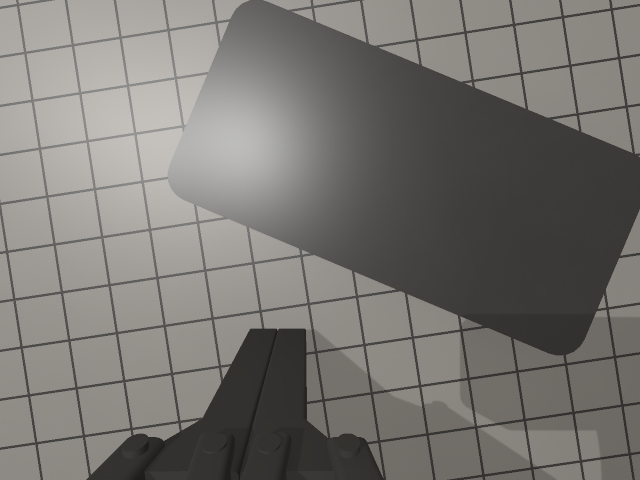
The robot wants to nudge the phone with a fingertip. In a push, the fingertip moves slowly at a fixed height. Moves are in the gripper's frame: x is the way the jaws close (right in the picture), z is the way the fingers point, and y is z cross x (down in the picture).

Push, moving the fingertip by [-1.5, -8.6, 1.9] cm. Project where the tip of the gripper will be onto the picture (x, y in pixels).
[232, 91]

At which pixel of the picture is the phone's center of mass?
[404, 179]

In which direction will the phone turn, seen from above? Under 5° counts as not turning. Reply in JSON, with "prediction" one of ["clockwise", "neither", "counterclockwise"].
{"prediction": "clockwise"}
